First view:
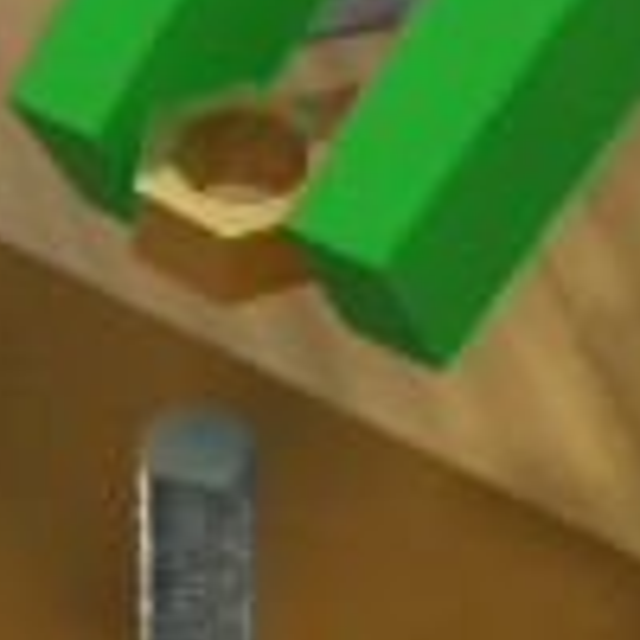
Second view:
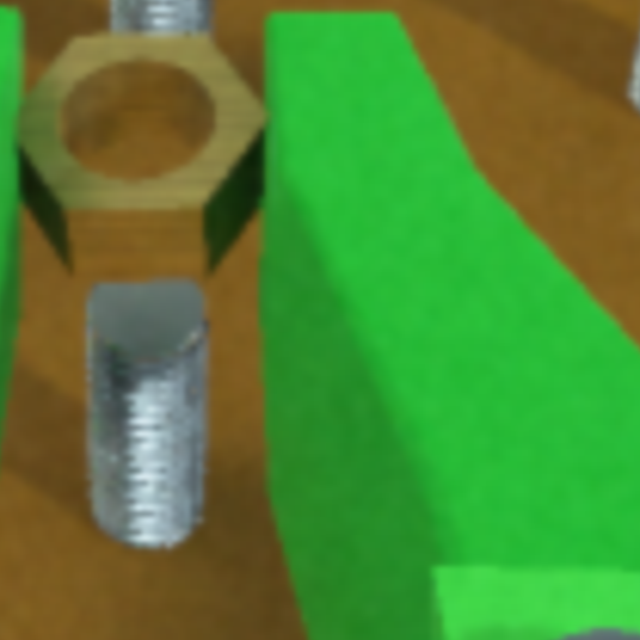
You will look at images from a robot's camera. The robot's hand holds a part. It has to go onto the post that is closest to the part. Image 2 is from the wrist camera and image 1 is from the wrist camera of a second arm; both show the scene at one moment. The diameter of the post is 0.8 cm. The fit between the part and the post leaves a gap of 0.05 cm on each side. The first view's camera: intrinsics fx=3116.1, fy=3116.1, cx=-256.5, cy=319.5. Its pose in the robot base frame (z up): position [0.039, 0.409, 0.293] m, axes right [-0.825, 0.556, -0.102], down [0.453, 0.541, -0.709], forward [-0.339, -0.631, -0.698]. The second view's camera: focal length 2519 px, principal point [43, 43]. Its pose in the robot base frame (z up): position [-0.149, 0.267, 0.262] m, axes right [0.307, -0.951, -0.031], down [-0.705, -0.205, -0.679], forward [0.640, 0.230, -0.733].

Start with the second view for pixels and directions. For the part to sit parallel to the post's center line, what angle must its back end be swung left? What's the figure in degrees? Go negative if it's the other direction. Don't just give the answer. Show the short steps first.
Lower end at [145, 195]
10 mm back along its center line: [132, 80]
If it were straight, that would be at [144, 79]
The difference has a component of 12.3 px left
At about 18.28 px/mm, that's 12.3 / 18.28 = 0.7 mm
Its back end leans asin(0.7 / 10) = 4° that way, so its lower end points right
So: -4

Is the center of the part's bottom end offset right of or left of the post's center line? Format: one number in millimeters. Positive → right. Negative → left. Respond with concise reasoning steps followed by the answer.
Lower end at [145, 195], post at [146, 307]
Gap along the axis ≈ 16.5 mm
Pushed straight on, it lands at [145, 363]
Its miss has a component of 1.6 px left
Scale that way ≈ 15.88 px/mm
Offset = 1.6 / 15.88 = 0.1 mm
So: -0.1

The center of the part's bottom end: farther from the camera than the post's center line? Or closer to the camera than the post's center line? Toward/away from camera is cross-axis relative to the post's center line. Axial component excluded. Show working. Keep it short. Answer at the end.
The second view: lower end at [145, 195], post at [146, 307]
The first view: lower end at [233, 230], post at [195, 440]
Let g be the gap along the axis, d the offset away from the second view's camera, and s the offset to the right in the second view
s ≈ -0.1 mm
In the second view it looks 6.4 mm out along the axis: 0.6 g + 0.8 d = 6.4
In the first view it looks 13.9 mm out along the axis: 0.68 g - 0.61 d + 0.41 s = 13.9
Solving: g = 16.5 mm, d = -4.4 mm
So: Closer
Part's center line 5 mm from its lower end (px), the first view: [238, 176]
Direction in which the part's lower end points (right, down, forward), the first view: [0.05, 0.68, 0.73]
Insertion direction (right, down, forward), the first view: [0.10, 0.71, 0.70]
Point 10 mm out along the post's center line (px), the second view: [146, 207]
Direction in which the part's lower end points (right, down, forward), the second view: [0.10, 0.68, 0.73]
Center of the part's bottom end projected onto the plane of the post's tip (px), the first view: [231, 403]
